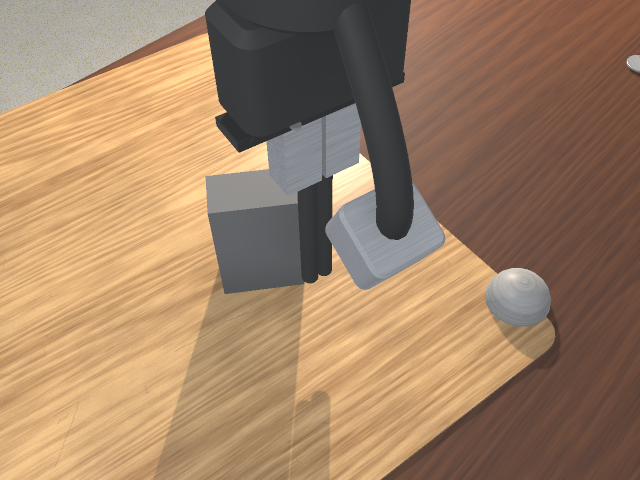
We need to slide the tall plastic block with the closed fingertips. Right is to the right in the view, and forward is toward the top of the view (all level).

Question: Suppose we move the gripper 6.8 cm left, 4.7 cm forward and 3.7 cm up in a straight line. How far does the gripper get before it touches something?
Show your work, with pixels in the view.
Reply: Path of the gripper's tip: (316, 273) to (201, 172)
Height above the table: 3.4 cm to 7.1 cm
After 1.8 cm, a finger hits the tall plastic block at (296, 202).
Answer: About 1.8 cm
